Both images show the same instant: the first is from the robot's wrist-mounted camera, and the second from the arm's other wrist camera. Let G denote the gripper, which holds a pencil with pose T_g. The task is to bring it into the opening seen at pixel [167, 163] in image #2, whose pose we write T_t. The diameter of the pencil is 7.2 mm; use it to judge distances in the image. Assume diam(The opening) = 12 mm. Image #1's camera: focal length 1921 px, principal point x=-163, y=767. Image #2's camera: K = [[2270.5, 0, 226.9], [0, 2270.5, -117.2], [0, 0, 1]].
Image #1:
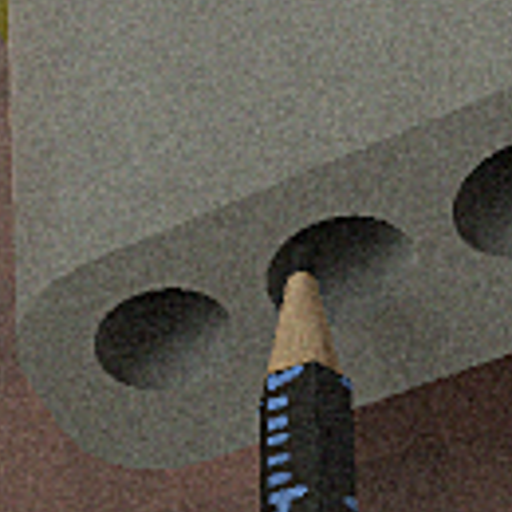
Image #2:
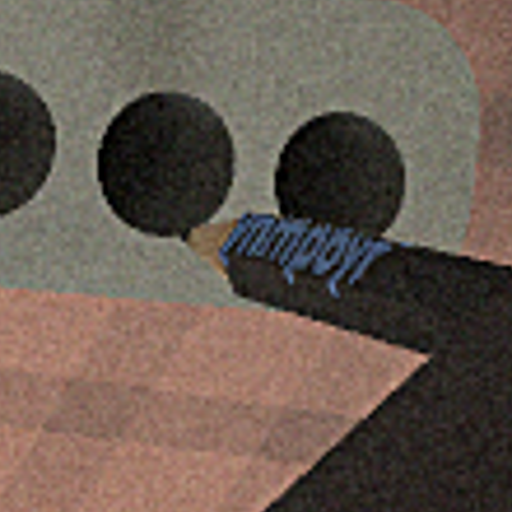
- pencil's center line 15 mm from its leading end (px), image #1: x=304, y=386
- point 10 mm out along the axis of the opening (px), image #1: x=353, y=359
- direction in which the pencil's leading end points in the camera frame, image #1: [0.10, -0.85, 0.52]
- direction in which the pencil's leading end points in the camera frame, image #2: [-0.40, 0.04, 0.92]
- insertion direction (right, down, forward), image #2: [-0.33, 0.06, 0.94]
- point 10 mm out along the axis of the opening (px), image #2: x=205, y=170
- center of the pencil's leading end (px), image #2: x=182, y=234
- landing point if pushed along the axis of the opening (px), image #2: x=176, y=233
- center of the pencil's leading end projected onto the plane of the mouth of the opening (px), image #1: x=298, y=233

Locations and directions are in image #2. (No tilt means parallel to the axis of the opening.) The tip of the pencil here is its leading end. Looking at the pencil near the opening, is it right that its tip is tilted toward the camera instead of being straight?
Yes

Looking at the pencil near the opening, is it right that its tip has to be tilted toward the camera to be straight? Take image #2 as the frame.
No
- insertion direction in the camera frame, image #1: [0.03, -0.83, 0.55]

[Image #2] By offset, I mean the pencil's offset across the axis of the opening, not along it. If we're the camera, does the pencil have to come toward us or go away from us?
toward us

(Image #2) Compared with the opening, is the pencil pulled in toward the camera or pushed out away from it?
Pushed out
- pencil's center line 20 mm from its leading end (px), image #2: x=285, y=262
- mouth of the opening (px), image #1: x=339, y=272
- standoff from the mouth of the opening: 1.6 mm
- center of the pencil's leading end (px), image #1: x=300, y=247

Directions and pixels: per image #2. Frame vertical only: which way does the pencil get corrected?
Toward the top

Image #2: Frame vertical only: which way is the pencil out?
Toward the bottom

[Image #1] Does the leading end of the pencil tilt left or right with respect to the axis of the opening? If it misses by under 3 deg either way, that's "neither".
right

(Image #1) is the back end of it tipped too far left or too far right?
left
